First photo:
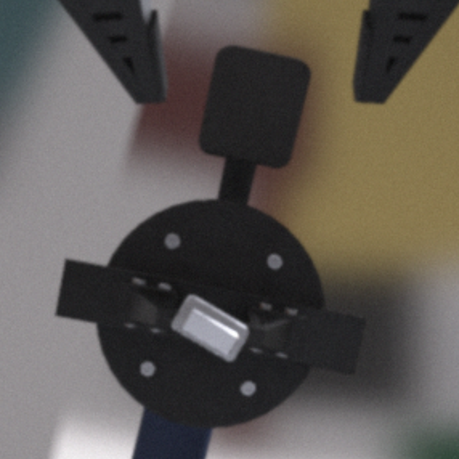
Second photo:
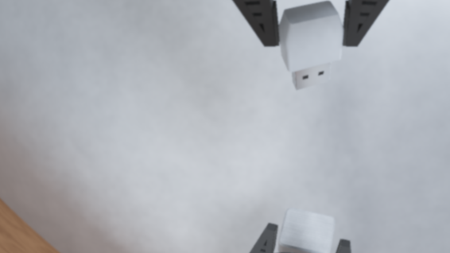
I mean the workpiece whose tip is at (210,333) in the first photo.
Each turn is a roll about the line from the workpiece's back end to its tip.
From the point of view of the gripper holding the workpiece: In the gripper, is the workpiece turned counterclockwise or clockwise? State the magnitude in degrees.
19° counterclockwise
